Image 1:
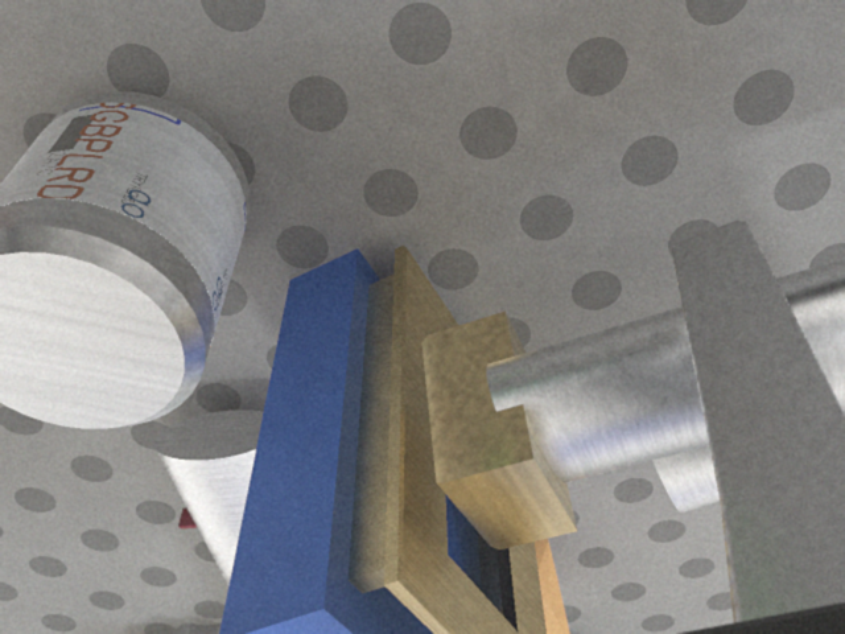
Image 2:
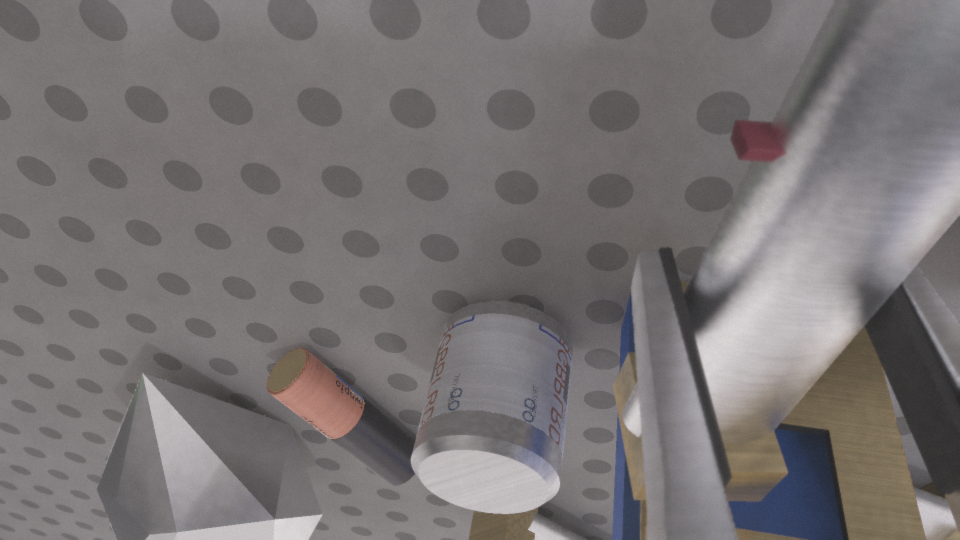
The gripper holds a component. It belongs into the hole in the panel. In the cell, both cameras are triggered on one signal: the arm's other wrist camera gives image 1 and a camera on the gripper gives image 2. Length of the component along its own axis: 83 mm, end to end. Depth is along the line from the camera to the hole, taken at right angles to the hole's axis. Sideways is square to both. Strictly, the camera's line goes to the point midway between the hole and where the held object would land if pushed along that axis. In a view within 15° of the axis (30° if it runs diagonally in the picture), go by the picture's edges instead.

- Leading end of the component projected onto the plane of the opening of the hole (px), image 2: (675, 457)
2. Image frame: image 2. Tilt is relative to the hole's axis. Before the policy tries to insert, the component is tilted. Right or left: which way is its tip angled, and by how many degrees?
Left, 5.8 degrees
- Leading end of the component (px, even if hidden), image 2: (681, 443)
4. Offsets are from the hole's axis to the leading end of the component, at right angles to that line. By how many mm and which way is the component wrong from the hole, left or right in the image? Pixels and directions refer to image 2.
14 mm left
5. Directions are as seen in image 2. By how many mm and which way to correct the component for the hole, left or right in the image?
14 mm right
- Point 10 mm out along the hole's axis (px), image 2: (794, 444)
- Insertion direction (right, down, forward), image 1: [-0.88, 0.37, 0.29]
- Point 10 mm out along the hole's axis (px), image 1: (549, 505)
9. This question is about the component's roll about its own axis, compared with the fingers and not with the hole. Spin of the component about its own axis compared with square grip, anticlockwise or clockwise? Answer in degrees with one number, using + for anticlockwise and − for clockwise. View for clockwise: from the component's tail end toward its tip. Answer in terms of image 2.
0.0
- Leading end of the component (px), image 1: (456, 445)
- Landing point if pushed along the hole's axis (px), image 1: (423, 457)
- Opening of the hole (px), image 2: (774, 475)
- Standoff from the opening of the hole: 5 mm
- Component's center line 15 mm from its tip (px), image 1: (576, 412)
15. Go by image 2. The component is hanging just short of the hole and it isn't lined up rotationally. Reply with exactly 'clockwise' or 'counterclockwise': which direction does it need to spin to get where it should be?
clockwise
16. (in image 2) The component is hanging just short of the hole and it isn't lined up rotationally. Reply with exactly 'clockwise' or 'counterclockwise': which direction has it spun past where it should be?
counterclockwise
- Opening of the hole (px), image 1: (479, 528)
